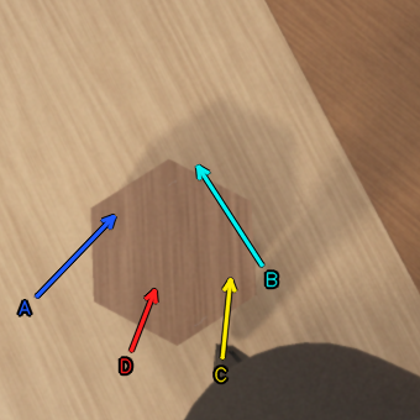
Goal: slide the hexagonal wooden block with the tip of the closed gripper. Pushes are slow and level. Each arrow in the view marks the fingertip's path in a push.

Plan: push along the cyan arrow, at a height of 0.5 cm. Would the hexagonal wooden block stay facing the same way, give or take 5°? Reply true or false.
false

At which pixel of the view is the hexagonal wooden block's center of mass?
(170, 251)

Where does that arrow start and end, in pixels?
From (261, 265) to (198, 167)
